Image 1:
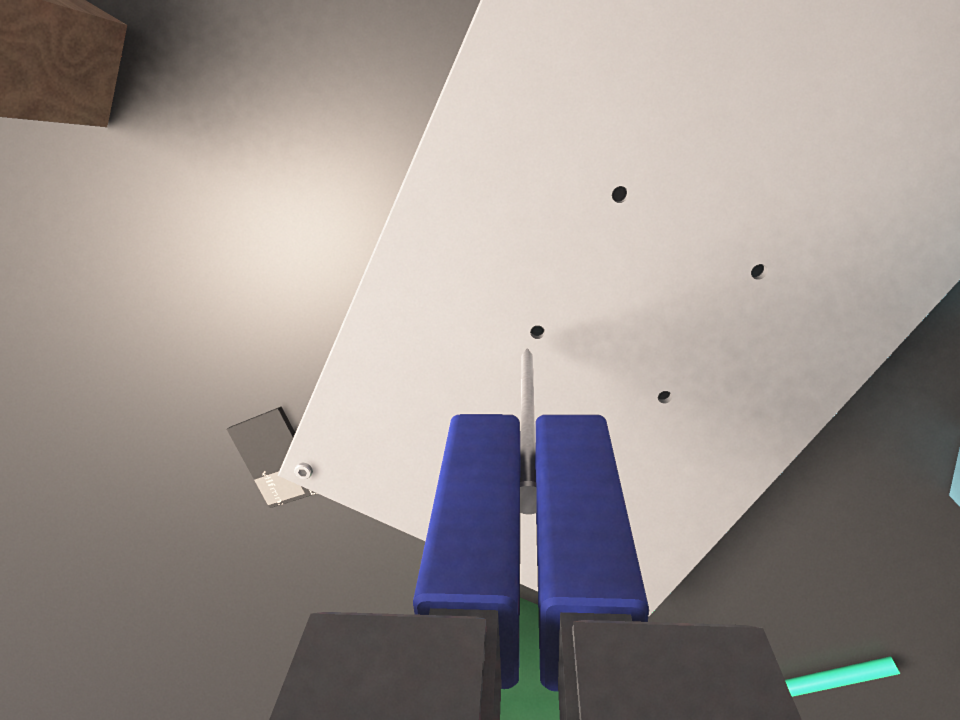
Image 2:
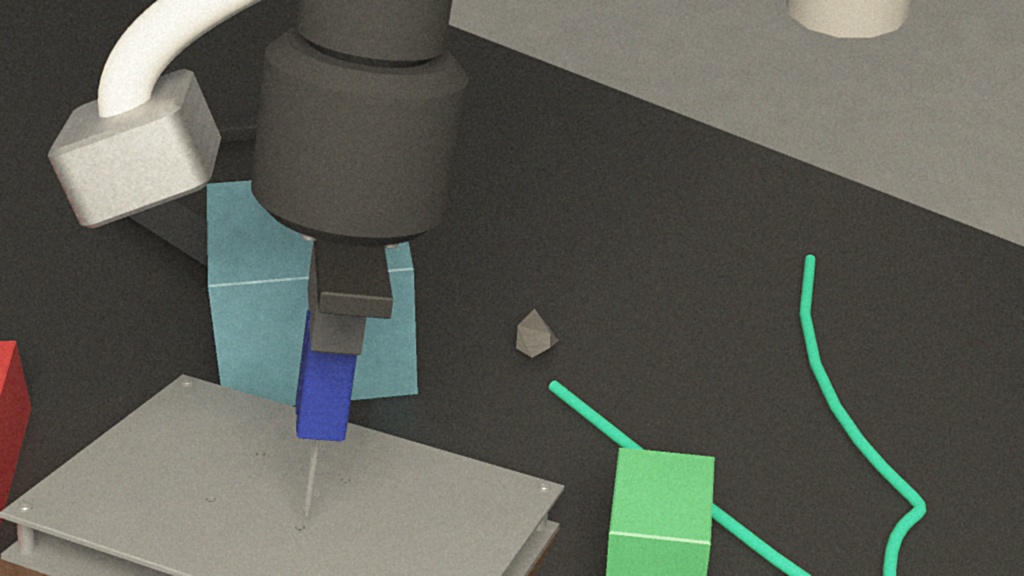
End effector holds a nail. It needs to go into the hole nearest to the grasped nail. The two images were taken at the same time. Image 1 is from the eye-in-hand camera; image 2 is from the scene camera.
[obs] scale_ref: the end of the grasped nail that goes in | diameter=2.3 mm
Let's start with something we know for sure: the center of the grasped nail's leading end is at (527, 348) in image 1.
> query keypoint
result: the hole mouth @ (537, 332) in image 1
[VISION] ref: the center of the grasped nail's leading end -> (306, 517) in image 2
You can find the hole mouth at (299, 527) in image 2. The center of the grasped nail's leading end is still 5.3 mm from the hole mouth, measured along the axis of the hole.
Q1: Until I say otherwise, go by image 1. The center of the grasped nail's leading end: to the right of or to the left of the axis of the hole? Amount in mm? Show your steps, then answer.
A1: Leading end at (527, 348), hole at (537, 332)
Gap along the axis ≈ 5.3 mm
Pushed straight in, it lands at (527, 339)
Its miss has a component of 10.5 px to the left
Scale that way ≈ 4.71 px/mm
Offset = 10.5 / 4.71 = 2.2 mm
Answer: 2.2 mm left
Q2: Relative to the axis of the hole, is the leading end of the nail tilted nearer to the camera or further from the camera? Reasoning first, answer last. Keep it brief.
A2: If it were straight, the nail would be seen about 23° from end-on
It's seen about 27° from end-on
Its tail end leans 27 - 23 = 4° further from the camera, so its leading end points nearer to the camera
Answer: nearer
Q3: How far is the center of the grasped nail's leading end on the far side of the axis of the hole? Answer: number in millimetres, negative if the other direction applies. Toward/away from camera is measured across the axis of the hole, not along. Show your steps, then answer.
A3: Image 1: leading end at (527, 348), hole at (537, 332)
Image 2: leading end at (306, 517), hole at (299, 527)
Let g be the gap along the axis, d the offset away from image 1's camera, and s the offset to the right in image 1
s ≈ -2.2 mm
In image 1 it looks 3.3 mm out along the axis: 0.36 g + 0.93 d + 0.02 s = 3.3
In image 2 it looks 3.2 mm out along the axis: 0.83 g + 0.03 d + 0.56 s = 3.2
Solving: g = 5.3 mm, d = 1.6 mm
Answer: 1.6
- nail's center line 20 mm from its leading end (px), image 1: (527, 400)
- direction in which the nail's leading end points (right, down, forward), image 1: [0.07, -0.47, 0.88]
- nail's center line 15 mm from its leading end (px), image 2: (311, 476)
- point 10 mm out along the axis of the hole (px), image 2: (301, 500)
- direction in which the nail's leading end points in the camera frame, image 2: [-0.17, 0.90, 0.40]
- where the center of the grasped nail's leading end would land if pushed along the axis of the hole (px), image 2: (305, 531)
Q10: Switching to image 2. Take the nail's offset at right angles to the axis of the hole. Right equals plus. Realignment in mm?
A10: -1.7 mm
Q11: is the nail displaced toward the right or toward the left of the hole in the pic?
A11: toward the right
